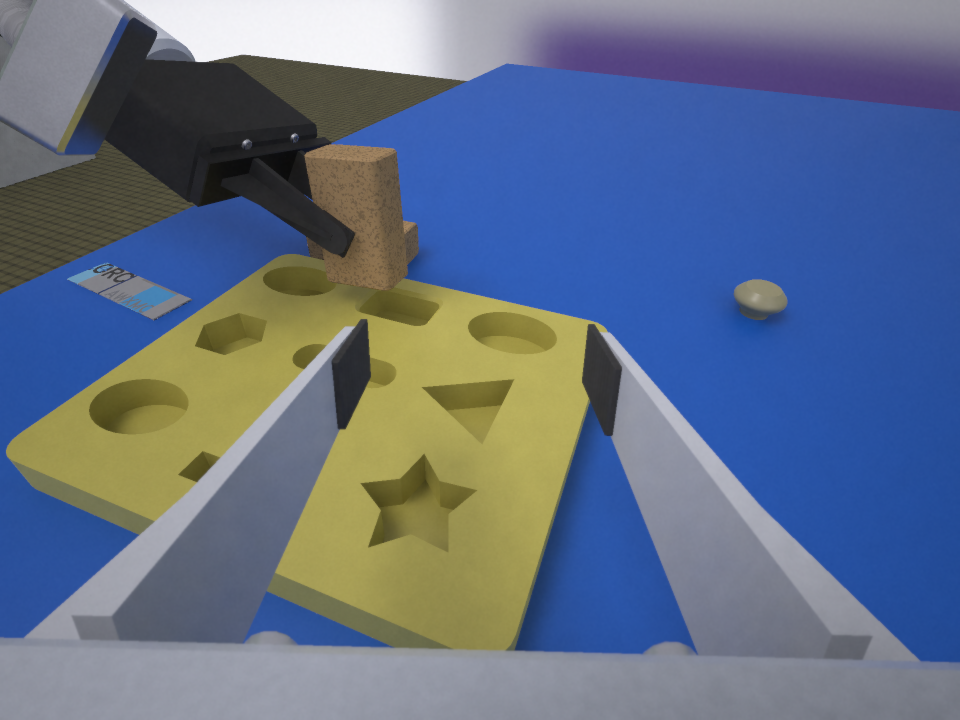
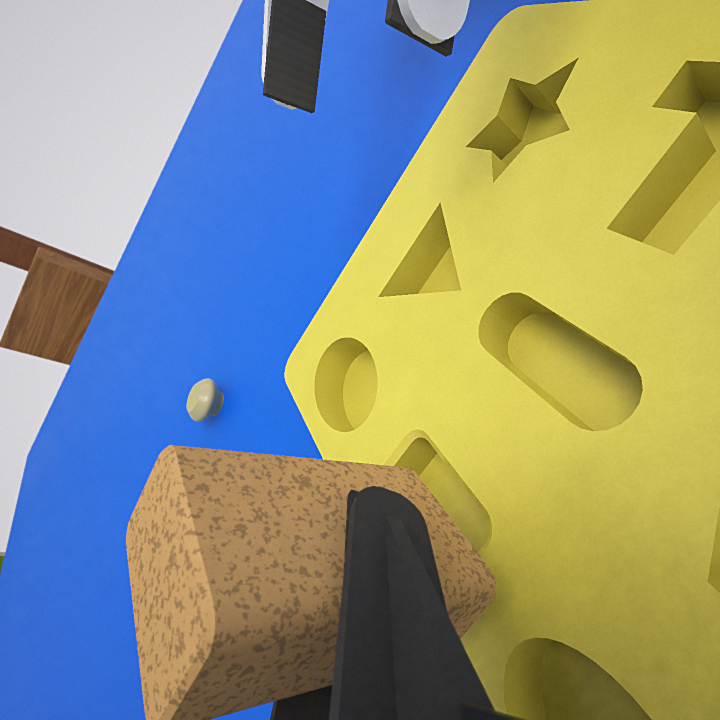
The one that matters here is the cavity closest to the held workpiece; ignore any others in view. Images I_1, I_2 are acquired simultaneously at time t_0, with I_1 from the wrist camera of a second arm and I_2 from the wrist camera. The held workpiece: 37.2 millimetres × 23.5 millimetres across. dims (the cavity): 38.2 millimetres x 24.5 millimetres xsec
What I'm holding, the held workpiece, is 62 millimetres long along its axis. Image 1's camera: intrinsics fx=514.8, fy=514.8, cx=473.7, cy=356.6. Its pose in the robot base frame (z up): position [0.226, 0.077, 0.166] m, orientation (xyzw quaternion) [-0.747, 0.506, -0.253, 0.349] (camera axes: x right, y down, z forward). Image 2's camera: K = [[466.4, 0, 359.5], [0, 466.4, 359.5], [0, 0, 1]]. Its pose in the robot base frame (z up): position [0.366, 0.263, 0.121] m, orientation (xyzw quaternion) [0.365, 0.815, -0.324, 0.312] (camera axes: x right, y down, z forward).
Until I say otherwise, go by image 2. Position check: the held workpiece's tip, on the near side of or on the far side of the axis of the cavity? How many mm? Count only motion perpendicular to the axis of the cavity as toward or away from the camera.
near side, 13 mm
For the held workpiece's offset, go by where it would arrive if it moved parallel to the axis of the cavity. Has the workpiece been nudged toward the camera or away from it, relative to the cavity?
Toward it
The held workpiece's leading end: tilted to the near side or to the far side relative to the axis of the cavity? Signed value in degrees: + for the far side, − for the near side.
0
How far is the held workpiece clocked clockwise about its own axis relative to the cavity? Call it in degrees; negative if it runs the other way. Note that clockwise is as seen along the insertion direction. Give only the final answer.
-1
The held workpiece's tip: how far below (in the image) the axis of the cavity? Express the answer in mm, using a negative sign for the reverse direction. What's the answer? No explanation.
11
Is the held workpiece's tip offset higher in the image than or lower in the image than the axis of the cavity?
lower
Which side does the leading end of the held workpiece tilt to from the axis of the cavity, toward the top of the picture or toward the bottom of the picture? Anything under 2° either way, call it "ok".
up
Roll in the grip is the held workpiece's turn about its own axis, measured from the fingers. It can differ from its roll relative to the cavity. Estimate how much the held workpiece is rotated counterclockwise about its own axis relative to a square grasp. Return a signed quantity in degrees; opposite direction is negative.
0
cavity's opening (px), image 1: [399, 304]
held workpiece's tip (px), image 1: [368, 277]
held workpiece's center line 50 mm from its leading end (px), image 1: [354, 178]
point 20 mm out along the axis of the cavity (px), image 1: [396, 270]
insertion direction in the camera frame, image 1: [-0.02, 0.78, 0.63]
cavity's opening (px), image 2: [424, 505]
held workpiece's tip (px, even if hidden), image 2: [424, 551]
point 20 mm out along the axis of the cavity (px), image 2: [371, 496]
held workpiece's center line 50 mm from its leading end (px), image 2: [229, 565]
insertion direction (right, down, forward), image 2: [0.75, 0.30, 0.59]
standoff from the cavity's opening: 13 mm
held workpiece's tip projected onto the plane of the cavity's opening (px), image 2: [458, 554]
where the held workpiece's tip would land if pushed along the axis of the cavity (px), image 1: [370, 298]
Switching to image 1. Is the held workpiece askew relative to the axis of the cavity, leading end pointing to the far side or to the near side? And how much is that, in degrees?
near side, 5°
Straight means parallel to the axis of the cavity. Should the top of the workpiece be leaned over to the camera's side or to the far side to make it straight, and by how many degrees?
To the camera's side, 5 degrees.
